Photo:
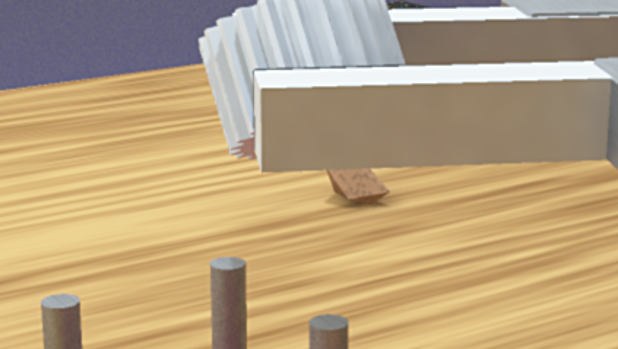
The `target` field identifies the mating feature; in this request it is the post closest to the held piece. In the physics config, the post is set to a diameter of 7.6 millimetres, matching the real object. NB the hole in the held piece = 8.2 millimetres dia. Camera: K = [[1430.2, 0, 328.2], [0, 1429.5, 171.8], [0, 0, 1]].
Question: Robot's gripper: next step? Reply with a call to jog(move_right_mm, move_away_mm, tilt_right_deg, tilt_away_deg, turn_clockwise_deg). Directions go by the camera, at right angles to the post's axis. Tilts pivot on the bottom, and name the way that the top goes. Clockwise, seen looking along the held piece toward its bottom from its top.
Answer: jog(1.1, -4.8, 17, -27, 0)
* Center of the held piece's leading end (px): (323, 126)
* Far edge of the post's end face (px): (328, 314)
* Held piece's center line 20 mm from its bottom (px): (293, 26)
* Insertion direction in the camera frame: [0.00, 0.96, 0.29]
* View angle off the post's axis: 67°
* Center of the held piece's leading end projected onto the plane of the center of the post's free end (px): (323, 312)
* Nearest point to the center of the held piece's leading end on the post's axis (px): (329, 133)
